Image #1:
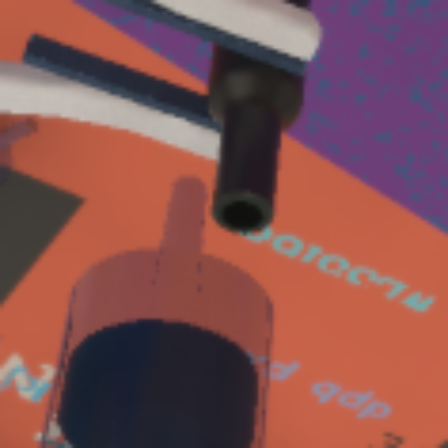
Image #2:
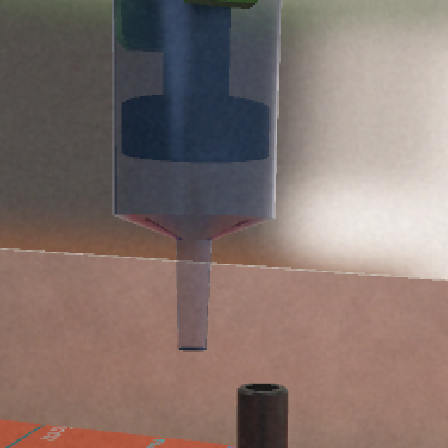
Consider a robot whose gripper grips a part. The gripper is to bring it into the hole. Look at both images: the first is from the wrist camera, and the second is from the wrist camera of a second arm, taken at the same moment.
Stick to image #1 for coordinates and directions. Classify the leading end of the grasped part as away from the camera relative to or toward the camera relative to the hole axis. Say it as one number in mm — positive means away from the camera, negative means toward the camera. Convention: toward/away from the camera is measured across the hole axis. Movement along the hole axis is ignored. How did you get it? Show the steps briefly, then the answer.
Image #1: tip at (190,187), hole at (242,215)
Image #2: tip at (192,348), hole at (262,387)
Let g be the gap along the axis, d the offset away from image #1's camera, and s the offset to the right in image #1
s ≈ -6.7 mm
In image #1 it looks -2.7 mm out along the axis: 0.75 g + 0.67 d + 0.02 s = -2.7
In image #2 it looks -9.8 mm across the axis (right is positive): 0.96 d - 0.29 s = -9.8
Solving: g = 7.5 mm, d = -12.2 mm
Answer: -12.2
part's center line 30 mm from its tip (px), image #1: (159,407)
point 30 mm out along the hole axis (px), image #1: (220,416)
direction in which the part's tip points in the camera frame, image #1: [0.00, -0.70, 0.71]
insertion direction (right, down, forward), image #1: [0.00, -0.68, 0.73]
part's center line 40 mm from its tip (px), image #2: (196,47)
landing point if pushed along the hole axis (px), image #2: (192,401)
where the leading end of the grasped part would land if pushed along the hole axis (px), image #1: (196,141)
